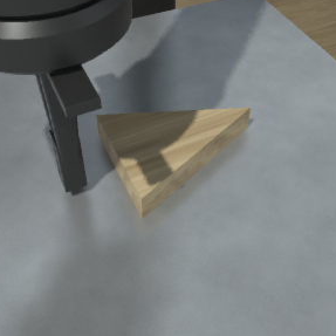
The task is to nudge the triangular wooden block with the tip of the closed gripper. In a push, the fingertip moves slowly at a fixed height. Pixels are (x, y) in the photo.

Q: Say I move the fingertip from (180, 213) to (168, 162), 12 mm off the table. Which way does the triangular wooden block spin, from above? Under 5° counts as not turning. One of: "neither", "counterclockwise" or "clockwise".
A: clockwise
